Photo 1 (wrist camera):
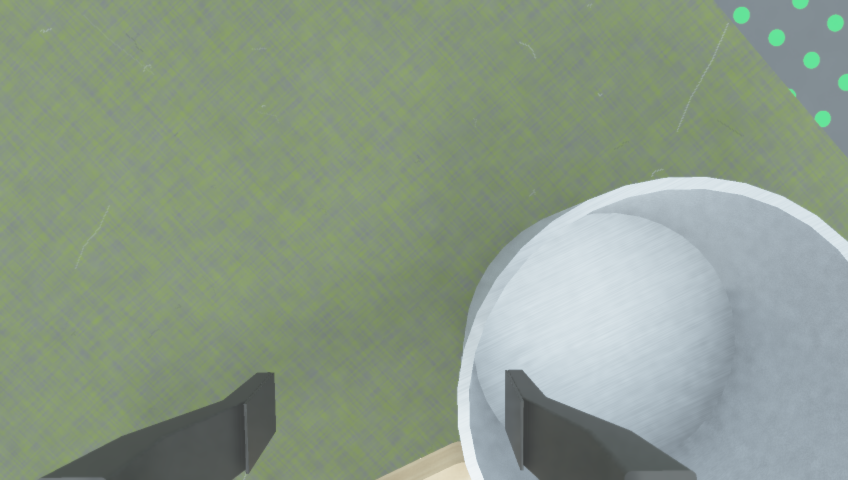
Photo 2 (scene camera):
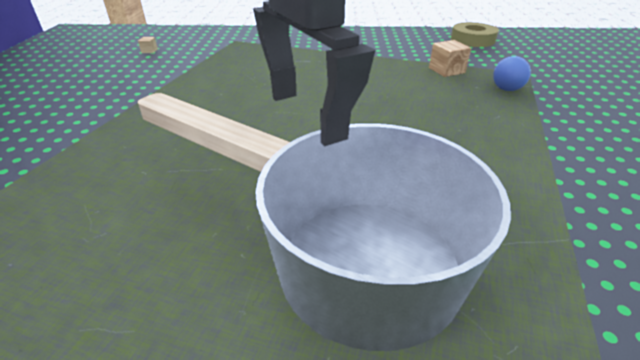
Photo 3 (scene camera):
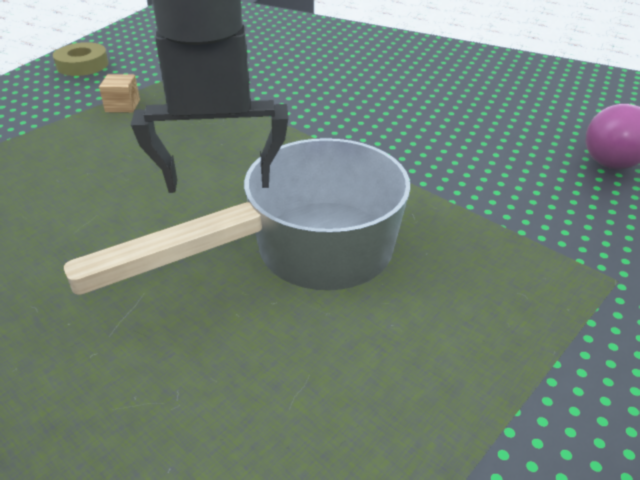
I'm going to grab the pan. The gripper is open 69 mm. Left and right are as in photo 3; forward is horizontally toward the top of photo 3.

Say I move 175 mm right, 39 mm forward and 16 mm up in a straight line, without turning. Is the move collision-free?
Yes.
